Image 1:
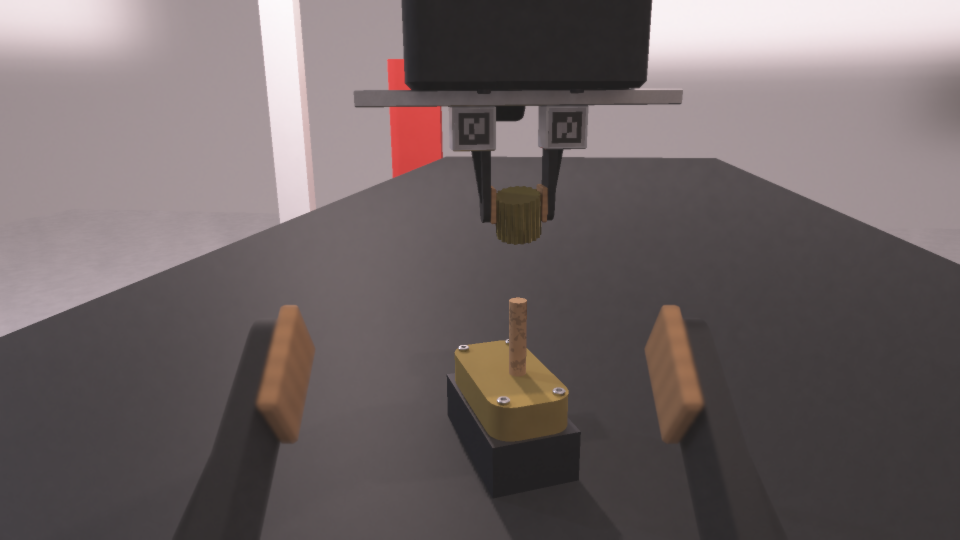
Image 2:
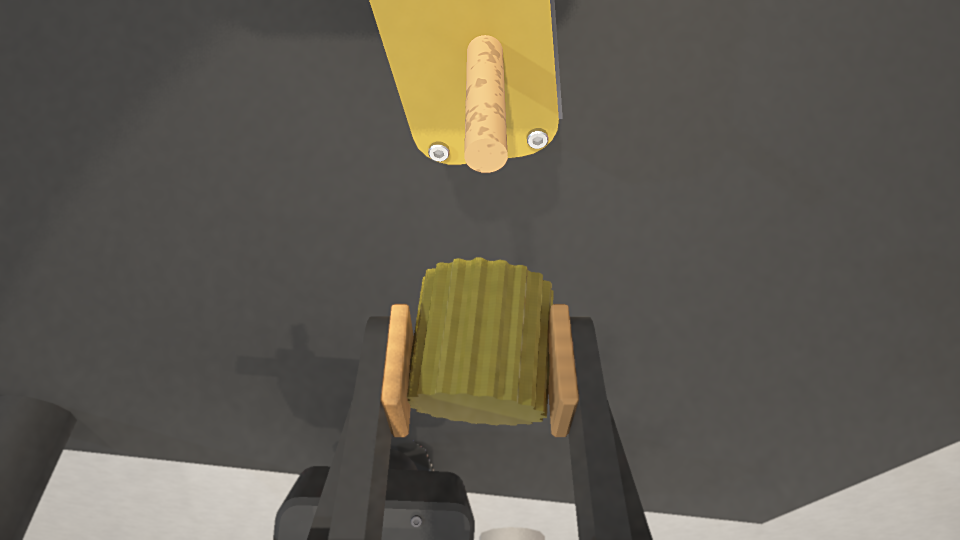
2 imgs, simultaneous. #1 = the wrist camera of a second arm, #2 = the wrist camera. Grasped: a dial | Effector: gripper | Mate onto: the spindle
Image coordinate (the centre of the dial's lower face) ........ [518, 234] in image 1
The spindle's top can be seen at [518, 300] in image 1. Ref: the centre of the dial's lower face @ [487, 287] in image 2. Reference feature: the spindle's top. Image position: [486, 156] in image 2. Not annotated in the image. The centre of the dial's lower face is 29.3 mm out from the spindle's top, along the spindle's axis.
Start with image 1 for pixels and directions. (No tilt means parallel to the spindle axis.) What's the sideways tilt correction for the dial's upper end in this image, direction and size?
Right, 3°
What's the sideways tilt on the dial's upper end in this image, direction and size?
Left, 3°
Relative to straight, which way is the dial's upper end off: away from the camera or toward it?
Its upper end is off toward the camera.
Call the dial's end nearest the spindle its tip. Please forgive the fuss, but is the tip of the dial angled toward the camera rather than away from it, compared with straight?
No
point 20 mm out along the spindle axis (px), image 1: [518, 255]
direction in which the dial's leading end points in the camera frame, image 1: [0.07, 0.86, 0.51]
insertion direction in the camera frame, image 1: [0.01, 0.96, 0.27]
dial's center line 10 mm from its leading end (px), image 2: [481, 353]
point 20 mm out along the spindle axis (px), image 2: [486, 239]
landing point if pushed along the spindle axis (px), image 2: [486, 155]
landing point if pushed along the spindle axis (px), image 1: [518, 300]
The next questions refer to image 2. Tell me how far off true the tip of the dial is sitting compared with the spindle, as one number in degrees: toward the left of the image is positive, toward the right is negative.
-6°
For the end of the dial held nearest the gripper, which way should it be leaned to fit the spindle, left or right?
right
